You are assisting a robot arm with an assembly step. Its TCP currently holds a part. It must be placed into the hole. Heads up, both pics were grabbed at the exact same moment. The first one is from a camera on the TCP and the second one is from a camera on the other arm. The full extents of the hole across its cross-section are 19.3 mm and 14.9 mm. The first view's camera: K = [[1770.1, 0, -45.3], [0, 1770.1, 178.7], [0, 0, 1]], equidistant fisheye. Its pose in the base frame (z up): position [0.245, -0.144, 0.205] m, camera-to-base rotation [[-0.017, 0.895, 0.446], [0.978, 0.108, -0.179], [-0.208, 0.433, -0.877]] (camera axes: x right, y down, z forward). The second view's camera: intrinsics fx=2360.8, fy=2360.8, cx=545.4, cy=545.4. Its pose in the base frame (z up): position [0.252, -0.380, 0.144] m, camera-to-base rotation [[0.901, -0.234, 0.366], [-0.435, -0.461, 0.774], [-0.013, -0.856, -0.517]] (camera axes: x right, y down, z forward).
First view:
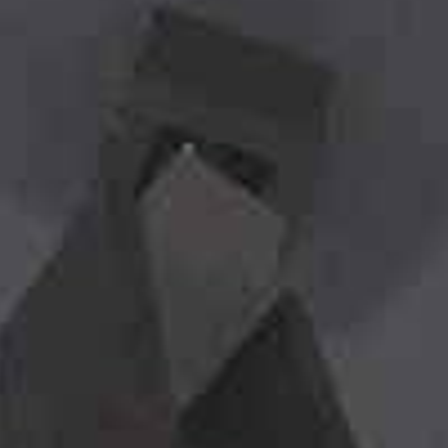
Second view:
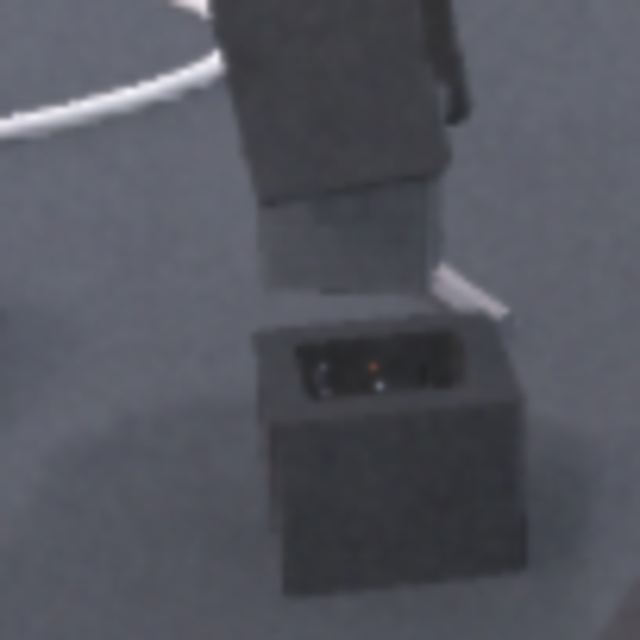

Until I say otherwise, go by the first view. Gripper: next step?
Tilt the part's rear end 4 degrees to the right, pivoting on its leading end. Turn it 15 degrees anticlockwise, as seen from its rear end. Move the part 3 mm further from the camera. Then push it straight in.
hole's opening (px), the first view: (193, 214)
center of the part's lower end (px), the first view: (187, 245)
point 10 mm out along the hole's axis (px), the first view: (184, 254)
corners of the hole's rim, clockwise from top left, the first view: (158, 121), (282, 165), (225, 302), (106, 260)
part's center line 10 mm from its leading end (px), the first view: (173, 288)
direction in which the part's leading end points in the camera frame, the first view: [0.27, -0.41, 0.87]
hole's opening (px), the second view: (384, 363)
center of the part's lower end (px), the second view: (354, 264)
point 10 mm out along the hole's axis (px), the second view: (379, 283)
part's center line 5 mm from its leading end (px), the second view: (352, 223)
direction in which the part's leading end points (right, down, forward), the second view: [0.00, 0.82, 0.57]
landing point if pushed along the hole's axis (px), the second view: (360, 367)
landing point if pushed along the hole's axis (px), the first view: (198, 193)

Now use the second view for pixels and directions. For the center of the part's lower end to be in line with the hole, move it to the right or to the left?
right

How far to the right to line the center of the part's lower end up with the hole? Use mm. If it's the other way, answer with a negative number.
+3
